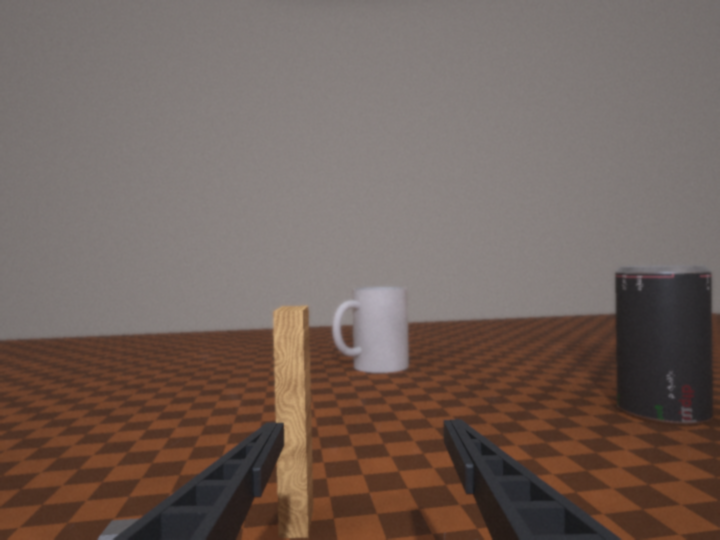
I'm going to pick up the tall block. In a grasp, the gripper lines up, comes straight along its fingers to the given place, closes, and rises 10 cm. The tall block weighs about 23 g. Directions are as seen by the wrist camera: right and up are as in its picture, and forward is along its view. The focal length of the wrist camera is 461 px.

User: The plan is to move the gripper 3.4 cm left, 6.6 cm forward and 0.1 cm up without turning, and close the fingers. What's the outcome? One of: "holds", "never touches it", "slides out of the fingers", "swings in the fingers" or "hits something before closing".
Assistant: never touches it
